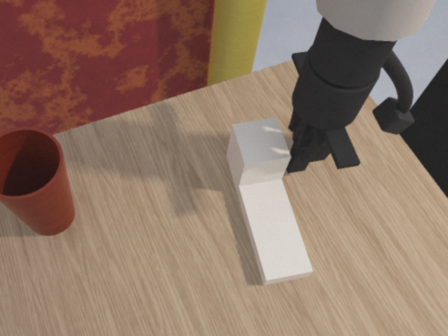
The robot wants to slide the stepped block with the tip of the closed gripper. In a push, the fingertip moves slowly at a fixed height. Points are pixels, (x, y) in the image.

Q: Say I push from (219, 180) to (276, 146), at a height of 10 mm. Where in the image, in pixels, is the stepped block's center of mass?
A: (262, 183)

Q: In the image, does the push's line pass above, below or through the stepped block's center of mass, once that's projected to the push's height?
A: Above it

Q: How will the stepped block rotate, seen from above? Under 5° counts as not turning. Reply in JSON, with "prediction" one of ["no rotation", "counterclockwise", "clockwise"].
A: {"prediction": "clockwise"}
